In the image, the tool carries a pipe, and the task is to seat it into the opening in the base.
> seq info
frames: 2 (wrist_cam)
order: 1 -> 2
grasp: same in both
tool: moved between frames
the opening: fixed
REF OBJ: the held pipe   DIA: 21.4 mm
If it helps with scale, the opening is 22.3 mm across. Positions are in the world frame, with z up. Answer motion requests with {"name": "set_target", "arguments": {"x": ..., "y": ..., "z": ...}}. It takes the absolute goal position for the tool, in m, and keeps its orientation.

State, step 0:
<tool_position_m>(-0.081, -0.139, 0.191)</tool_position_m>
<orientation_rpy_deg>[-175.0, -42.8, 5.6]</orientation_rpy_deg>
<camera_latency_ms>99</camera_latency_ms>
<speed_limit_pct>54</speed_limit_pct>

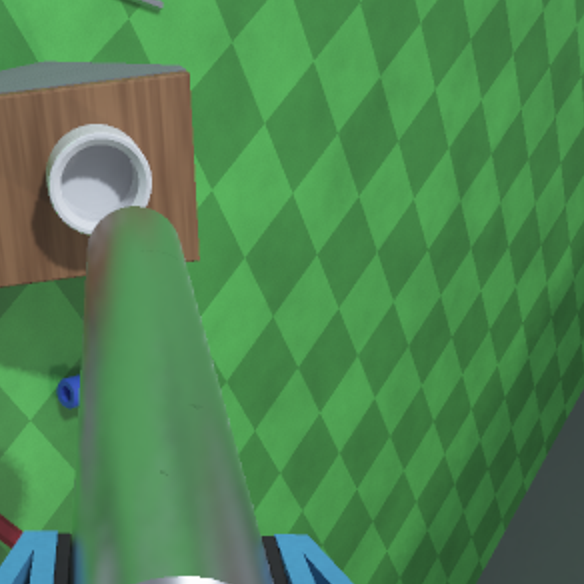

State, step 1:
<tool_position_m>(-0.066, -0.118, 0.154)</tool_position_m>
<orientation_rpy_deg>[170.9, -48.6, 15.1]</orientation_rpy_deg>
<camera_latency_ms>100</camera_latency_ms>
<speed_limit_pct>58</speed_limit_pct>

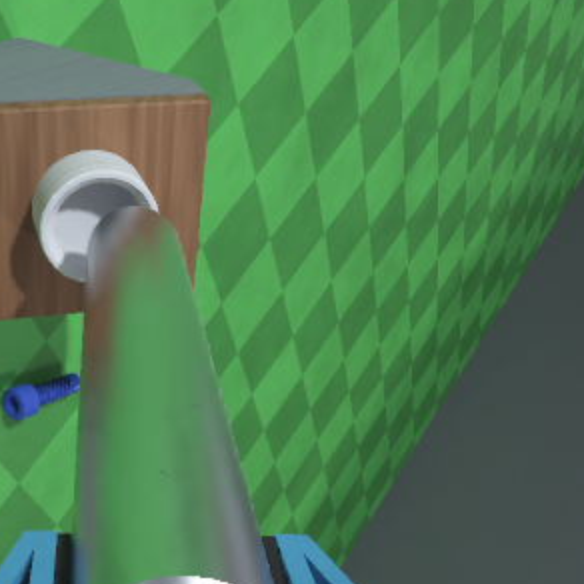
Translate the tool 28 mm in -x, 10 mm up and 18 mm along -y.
{"name": "set_target", "arguments": {"x": -0.094, "y": -0.136, "z": 0.164}}
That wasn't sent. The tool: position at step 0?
(-0.081, -0.139, 0.191)
